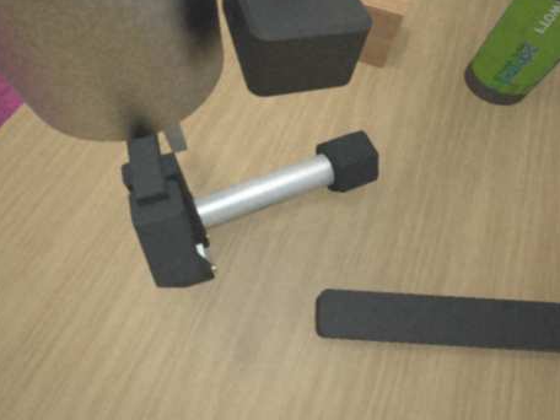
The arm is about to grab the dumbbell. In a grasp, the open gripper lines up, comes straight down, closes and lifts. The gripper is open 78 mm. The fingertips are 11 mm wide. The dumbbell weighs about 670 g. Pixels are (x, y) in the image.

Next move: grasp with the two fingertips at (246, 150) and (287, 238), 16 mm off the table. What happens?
It's held firmly, and lifts cleanly.
